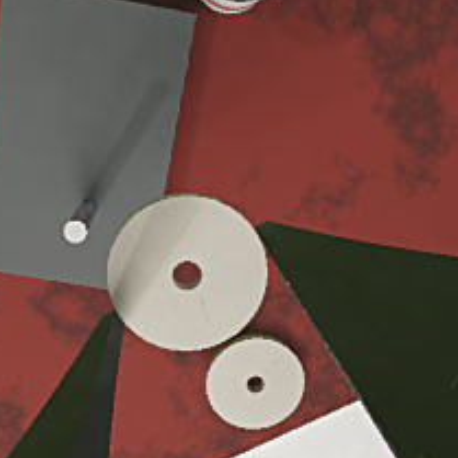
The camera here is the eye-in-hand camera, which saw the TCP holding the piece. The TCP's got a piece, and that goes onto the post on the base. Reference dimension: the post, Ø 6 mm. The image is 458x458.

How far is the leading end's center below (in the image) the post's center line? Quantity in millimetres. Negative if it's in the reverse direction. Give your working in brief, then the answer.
Leading end at [185, 270], post at [75, 231]
Gap along the axis ≈ 20.8 mm
Pushed straight on, it lands at [181, 250]
Its miss has a component of 19.4 px down in the image
Scale that way ≈ 3.55 px/mm
Offset = 19.4 / 3.55 = 5.5 mm
So: 5.5
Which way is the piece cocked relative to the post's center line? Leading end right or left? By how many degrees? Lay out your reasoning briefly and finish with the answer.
Leading end at [185, 270]
10 mm back along its center line: [188, 281]
If it were straight, that would be at [188, 281]
The difference has a component of 0.0 px left
At about 4.33 px/mm, that's 0.0 / 4.33 = 0.0 mm
Its tail end leans asin(0.0 / 10) = 0° that way
So: 0 degrees
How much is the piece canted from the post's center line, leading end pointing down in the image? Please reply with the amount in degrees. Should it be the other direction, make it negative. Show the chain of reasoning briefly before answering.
Leading end at [185, 270]
10 mm back along its center line: [188, 281]
If it were straight, that would be at [188, 281]
The difference has a component of 0.0 px down in the image
At about 4.17 px/mm, that's 0.0 / 4.17 = 0.0 mm
Its tail end leans asin(0.0 / 10) = 0° that way
So: 0
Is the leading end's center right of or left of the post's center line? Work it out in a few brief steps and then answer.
Leading end at [185, 270], post at [75, 231]
Gap along the axis ≈ 20.8 mm
Pushed straight on, it lands at [181, 250]
Its miss has a component of 106.3 px right
Scale that way ≈ 3.63 px/mm
Offset = 106.3 / 3.63 = 29.3 mm
So: Right
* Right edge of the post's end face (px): [86, 231]
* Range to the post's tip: 17.7 cm
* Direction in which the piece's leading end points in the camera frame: [-0.02, -0.26, 0.97]
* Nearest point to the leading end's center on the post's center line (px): [65, 248]
